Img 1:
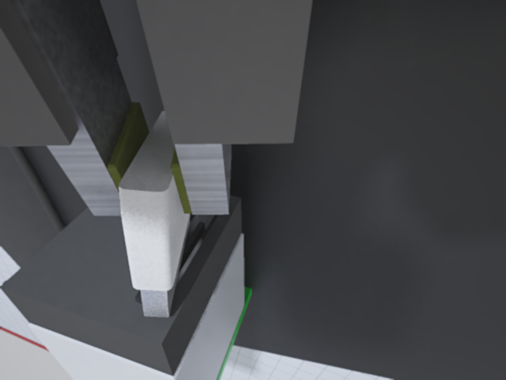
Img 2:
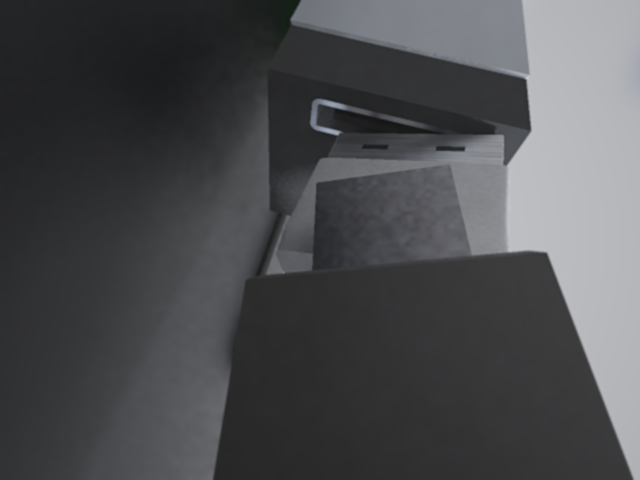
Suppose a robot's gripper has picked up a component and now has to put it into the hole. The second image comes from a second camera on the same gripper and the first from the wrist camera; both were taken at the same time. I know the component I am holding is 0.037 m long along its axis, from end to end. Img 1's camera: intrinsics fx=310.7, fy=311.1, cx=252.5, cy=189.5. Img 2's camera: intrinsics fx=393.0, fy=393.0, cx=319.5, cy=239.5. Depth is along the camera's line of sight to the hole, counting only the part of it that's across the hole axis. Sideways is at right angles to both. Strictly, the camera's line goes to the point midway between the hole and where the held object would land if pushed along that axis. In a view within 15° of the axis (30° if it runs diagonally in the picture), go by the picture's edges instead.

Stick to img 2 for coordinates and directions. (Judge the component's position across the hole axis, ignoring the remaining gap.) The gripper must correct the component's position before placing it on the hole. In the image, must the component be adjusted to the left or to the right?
To the left
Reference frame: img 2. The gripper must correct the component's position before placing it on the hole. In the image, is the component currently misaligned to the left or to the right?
To the right
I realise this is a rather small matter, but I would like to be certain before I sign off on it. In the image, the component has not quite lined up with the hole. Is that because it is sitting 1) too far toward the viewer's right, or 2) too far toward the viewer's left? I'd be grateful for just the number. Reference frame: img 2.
1
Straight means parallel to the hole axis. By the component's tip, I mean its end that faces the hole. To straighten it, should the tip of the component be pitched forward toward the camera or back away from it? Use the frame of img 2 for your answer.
The tip should be pitched forward toward the camera.
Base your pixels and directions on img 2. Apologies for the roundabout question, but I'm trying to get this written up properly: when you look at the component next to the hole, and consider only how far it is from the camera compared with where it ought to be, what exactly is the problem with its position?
It's too far from the camera
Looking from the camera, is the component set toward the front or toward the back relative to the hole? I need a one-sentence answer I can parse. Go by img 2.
It is set toward the back.
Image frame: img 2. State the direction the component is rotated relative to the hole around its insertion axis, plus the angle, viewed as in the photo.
counterclockwise, 18°
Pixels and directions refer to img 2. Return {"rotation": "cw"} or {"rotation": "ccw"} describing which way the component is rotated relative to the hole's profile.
{"rotation": "ccw"}
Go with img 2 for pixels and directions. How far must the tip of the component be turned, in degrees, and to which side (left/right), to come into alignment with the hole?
4 degrees, left
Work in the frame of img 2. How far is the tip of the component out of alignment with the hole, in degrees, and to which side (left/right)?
4 degrees, right
